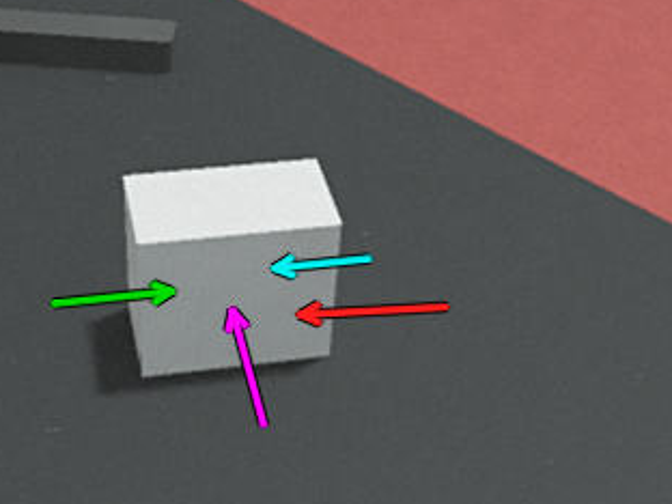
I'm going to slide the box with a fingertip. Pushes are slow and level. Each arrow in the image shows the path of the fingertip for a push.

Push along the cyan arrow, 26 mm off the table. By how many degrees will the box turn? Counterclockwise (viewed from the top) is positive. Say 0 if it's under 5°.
0
